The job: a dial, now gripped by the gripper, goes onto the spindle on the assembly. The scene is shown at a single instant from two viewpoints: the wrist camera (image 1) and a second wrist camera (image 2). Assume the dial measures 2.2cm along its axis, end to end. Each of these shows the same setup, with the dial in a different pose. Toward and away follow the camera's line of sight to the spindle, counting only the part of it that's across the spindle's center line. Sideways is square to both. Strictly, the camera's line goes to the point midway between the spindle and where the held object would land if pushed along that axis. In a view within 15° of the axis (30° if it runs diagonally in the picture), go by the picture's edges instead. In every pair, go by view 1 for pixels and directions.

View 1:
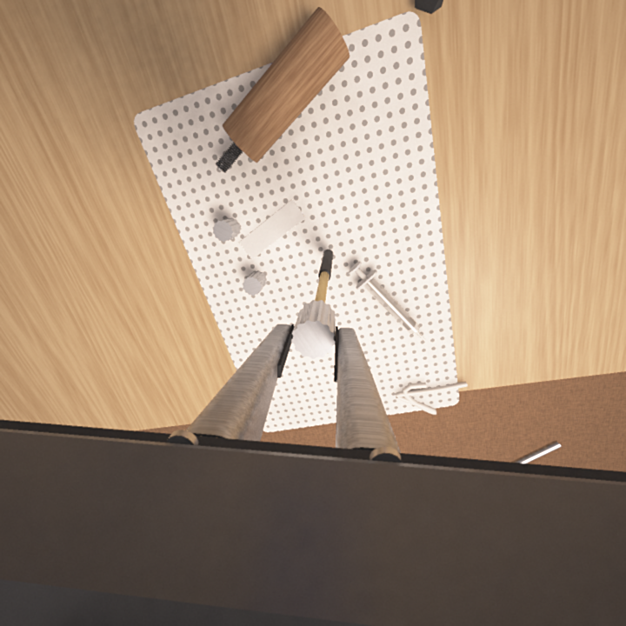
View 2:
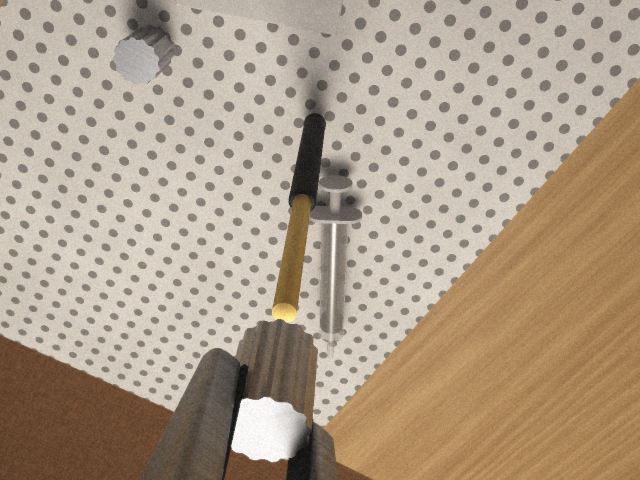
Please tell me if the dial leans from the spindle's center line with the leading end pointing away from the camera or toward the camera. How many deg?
0.0°

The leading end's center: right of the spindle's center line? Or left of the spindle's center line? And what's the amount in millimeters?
0.0 mm
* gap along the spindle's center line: 13.0 mm

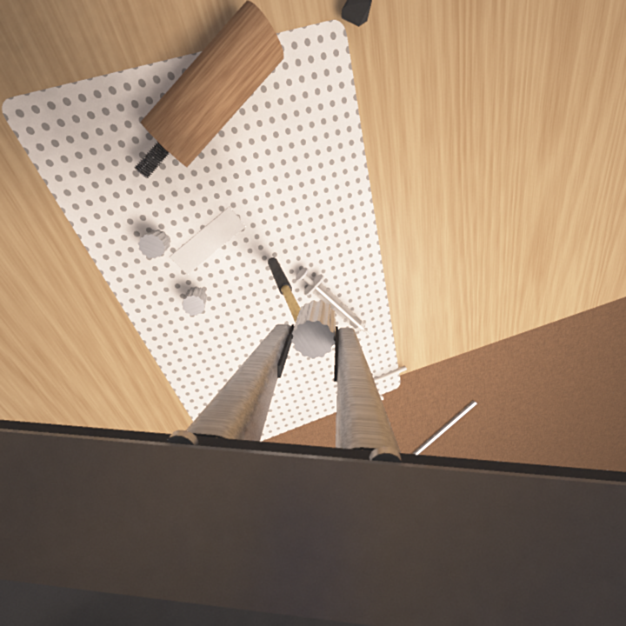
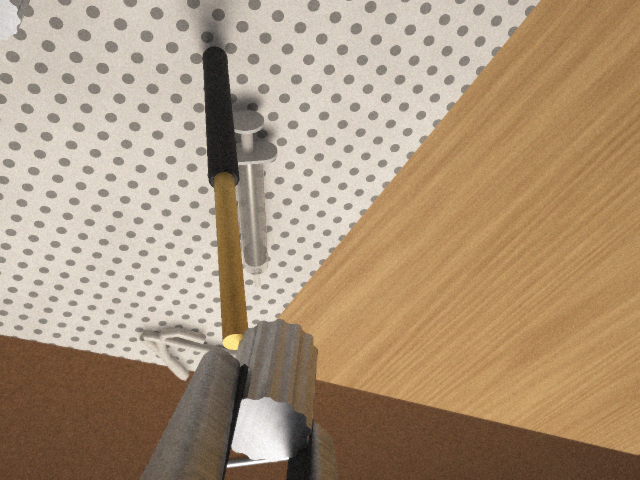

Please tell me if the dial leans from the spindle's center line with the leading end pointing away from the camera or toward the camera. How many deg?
away, 9.2°

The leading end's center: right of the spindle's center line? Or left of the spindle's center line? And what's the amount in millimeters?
right, 7.8 mm
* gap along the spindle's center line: 4.4 mm

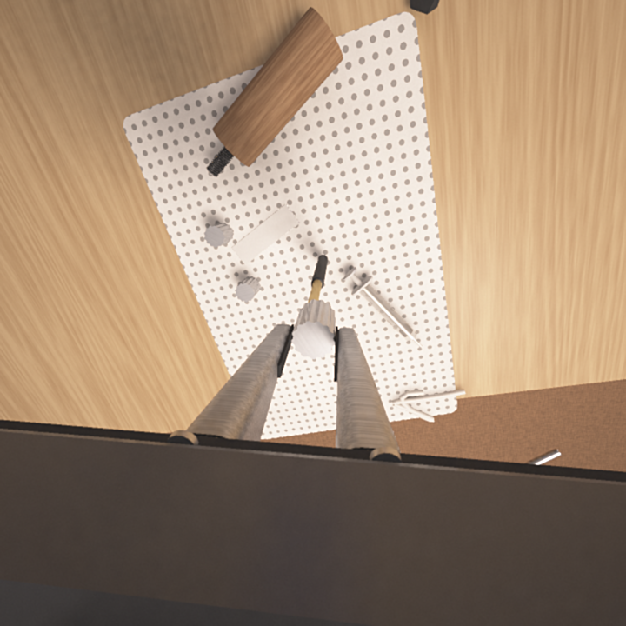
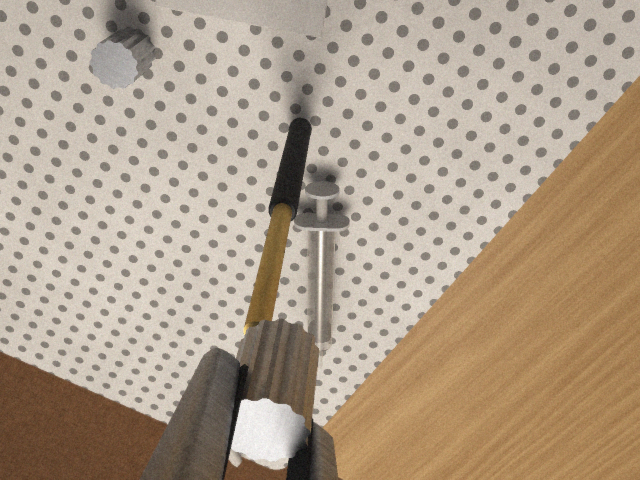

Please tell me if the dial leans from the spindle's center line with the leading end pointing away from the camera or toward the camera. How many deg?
toward, 1.7°

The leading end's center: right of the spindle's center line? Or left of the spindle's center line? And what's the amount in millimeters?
right, 3.5 mm
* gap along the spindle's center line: 5.0 mm

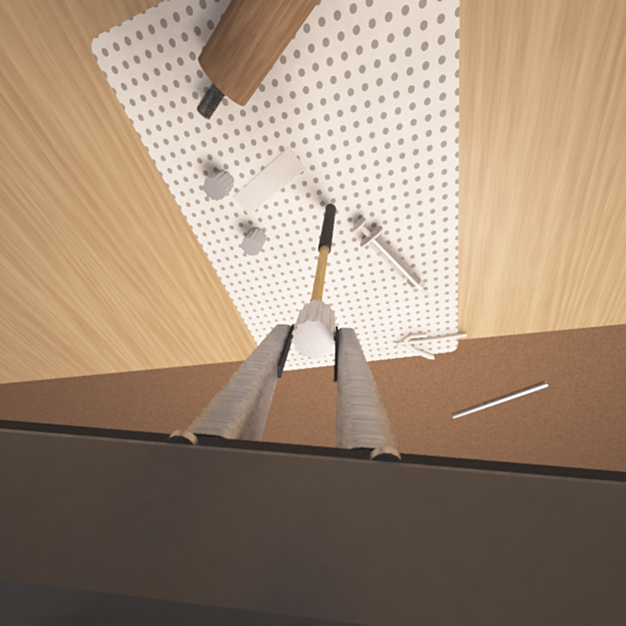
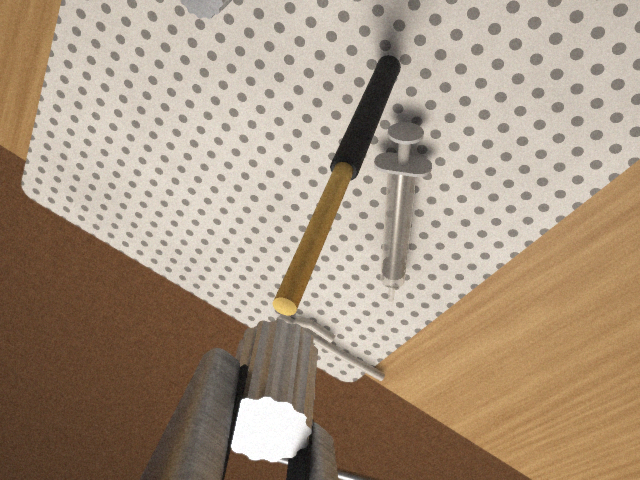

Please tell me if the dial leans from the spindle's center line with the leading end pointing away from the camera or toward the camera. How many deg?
away, 16.7°

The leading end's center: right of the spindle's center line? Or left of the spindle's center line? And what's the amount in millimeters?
right, 1.6 mm
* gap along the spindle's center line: 12.2 mm

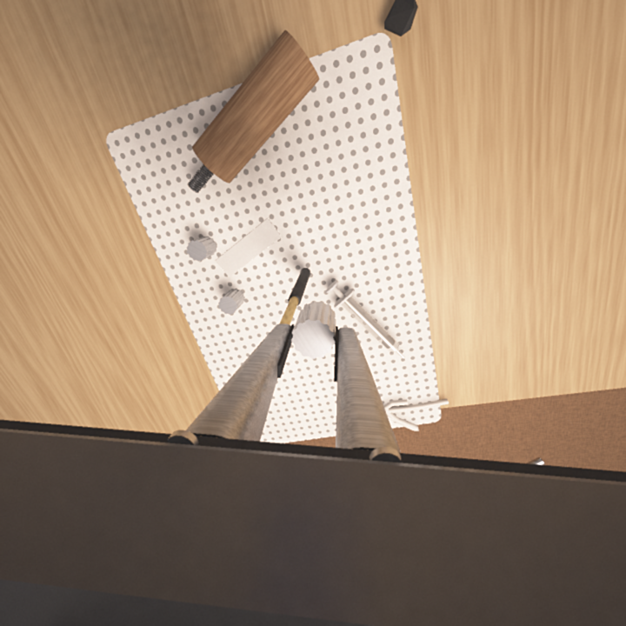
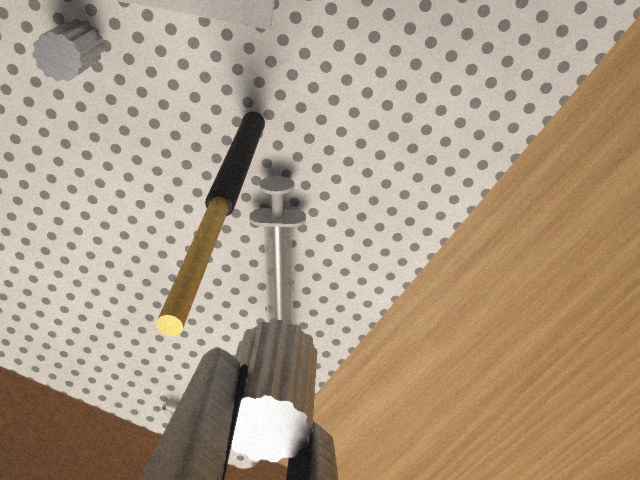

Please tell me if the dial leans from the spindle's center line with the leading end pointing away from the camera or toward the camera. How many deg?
away, 1.1°

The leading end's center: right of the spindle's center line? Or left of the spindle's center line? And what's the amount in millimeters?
right, 14.7 mm
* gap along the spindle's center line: 2.2 mm

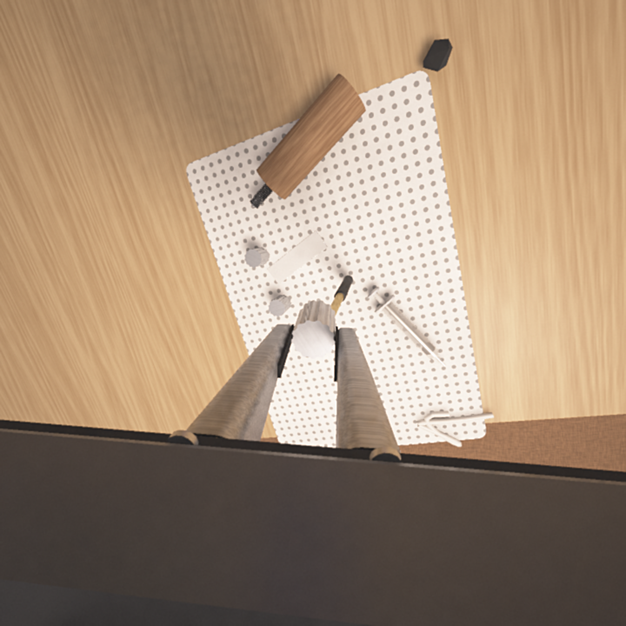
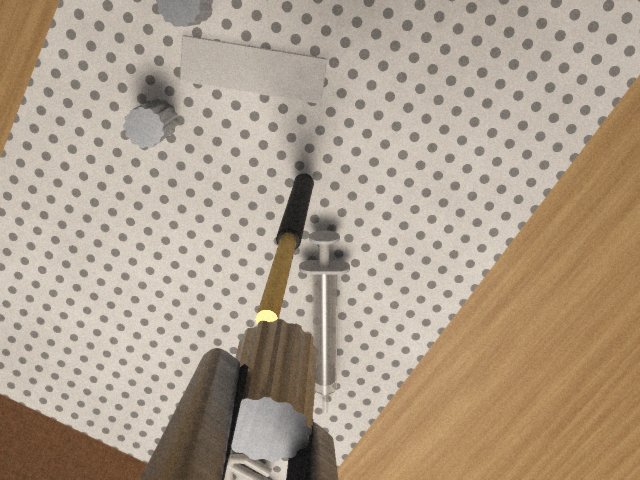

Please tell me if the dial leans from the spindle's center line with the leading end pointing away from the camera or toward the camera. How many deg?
toward, 2.6°

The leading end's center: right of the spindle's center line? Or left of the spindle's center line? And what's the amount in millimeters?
left, 5.4 mm
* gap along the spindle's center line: 26.5 mm
